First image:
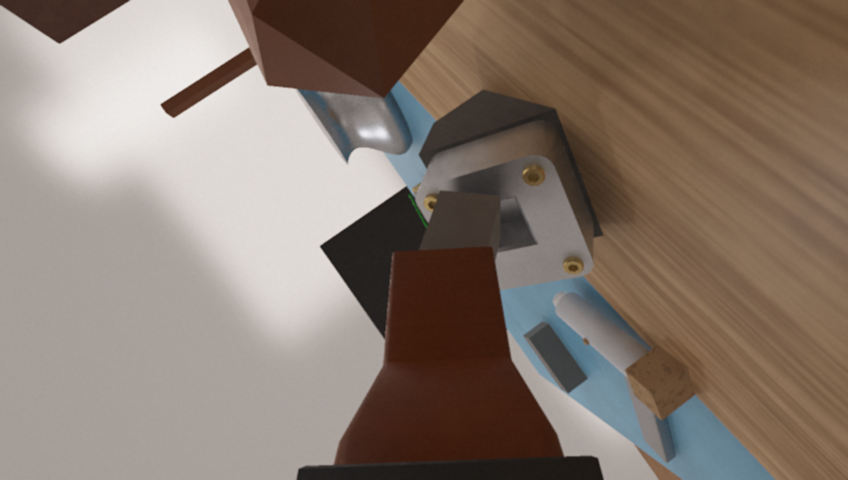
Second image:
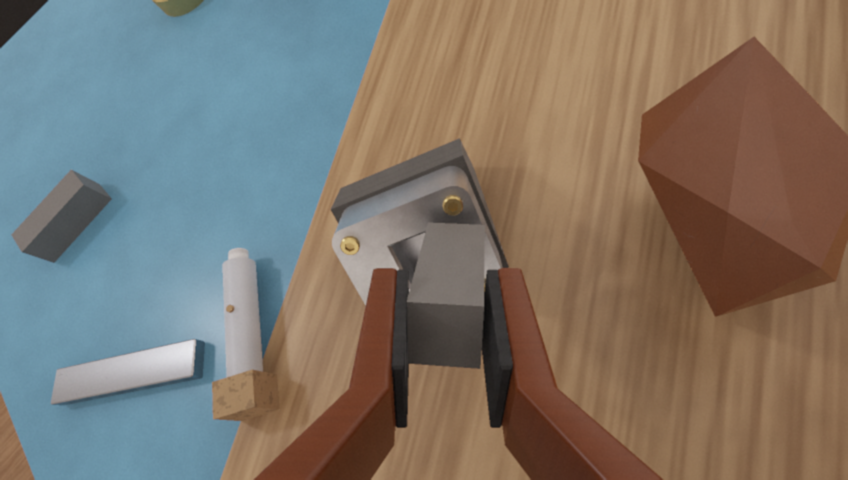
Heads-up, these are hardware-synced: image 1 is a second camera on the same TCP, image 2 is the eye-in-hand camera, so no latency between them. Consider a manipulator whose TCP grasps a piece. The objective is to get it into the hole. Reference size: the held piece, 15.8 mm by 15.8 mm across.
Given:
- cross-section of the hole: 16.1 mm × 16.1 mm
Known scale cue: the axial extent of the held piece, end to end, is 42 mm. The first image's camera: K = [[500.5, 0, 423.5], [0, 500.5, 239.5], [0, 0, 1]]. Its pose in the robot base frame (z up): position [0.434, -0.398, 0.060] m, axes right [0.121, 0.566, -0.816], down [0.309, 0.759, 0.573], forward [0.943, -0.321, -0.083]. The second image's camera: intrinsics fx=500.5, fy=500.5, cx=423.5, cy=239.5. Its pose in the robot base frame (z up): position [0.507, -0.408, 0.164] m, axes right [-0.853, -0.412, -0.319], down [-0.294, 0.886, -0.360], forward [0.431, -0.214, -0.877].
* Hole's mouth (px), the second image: (426, 259)
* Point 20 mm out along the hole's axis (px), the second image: (425, 295)
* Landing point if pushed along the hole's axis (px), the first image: (474, 202)
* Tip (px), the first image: (471, 214)
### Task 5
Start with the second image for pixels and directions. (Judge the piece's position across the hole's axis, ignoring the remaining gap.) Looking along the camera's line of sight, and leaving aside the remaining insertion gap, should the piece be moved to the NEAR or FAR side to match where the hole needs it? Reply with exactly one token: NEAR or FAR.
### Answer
FAR
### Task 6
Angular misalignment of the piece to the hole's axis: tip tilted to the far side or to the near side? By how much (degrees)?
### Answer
2° to the far side
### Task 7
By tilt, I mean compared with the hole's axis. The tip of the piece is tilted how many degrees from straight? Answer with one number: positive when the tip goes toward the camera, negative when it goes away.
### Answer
-2°
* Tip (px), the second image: (455, 249)
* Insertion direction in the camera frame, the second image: [0.02, -0.44, 0.90]
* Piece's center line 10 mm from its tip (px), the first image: (463, 241)
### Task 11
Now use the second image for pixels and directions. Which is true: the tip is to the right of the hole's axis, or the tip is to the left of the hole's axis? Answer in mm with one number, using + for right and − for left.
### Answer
8.7
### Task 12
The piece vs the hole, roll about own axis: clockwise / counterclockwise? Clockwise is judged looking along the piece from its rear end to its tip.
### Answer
Clockwise
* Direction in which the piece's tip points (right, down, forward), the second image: [0.11, -0.42, 0.90]
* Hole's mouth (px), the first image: (497, 227)
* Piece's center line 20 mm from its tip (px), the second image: (451, 284)
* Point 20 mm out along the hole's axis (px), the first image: (487, 277)
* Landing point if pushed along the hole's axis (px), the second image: (454, 240)
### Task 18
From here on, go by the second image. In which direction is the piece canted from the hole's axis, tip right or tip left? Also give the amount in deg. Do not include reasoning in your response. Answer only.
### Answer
6° right
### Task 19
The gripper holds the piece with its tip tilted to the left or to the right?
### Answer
The tip is tilted to the right.
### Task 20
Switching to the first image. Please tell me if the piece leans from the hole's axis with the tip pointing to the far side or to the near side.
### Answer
Near side
